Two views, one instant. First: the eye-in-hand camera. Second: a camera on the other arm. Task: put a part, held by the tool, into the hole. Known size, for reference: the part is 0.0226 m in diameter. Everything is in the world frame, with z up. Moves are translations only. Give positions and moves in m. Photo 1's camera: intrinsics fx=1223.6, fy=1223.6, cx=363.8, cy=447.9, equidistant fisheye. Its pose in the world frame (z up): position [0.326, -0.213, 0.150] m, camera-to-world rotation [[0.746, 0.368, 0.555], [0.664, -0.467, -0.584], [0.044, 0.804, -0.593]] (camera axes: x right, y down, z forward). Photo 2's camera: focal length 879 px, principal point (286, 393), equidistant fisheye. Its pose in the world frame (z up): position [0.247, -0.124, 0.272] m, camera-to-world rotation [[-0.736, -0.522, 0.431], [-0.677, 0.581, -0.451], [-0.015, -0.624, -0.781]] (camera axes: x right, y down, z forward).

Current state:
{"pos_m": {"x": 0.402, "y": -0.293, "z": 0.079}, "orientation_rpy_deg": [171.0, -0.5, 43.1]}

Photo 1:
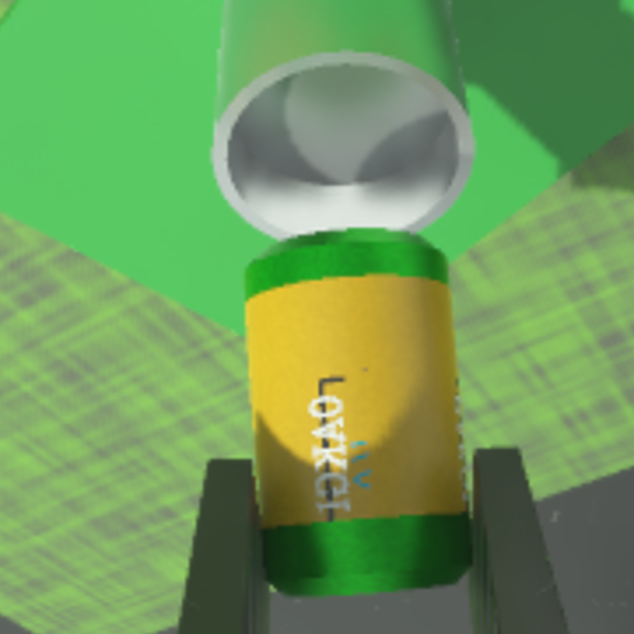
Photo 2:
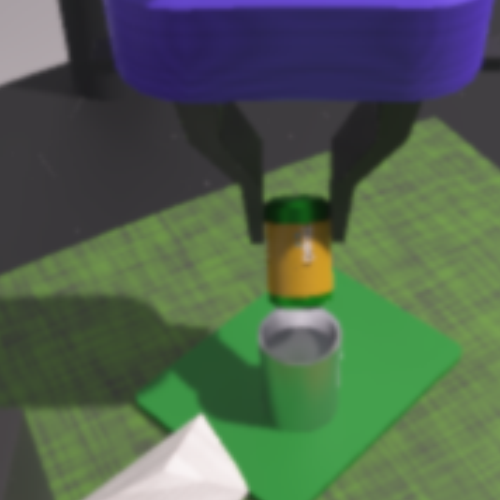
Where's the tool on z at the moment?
0.079 m
